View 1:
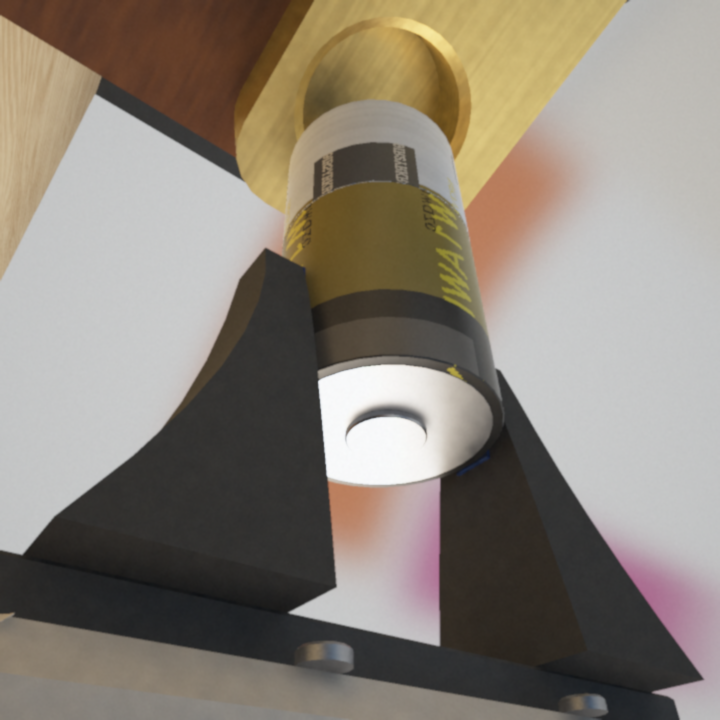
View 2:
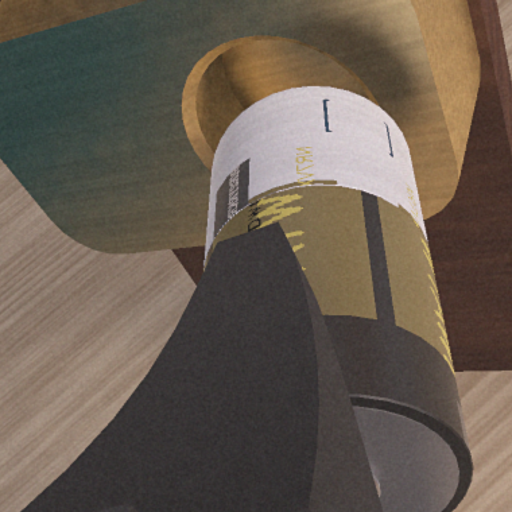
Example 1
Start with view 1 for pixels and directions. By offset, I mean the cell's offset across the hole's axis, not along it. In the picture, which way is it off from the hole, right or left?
left
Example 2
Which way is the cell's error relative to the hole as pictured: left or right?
Left
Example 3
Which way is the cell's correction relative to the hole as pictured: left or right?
Right
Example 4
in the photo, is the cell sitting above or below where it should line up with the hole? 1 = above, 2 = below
2
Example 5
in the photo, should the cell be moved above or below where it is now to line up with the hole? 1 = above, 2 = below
1
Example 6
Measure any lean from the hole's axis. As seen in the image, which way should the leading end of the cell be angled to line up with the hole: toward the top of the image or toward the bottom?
bottom
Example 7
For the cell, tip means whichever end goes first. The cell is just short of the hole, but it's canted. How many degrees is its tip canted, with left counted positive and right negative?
-8°
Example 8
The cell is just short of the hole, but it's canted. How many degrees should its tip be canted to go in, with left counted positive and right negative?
+8°
